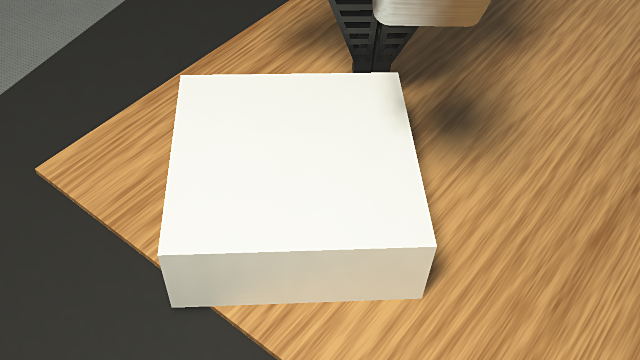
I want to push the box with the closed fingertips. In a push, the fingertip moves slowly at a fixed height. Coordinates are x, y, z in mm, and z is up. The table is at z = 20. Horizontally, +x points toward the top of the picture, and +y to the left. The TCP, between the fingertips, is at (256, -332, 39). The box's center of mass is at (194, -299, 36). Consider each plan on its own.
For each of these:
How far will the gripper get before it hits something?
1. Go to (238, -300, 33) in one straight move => About 23 mm
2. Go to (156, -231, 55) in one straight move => About 16 mm
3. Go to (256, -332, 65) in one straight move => All the way
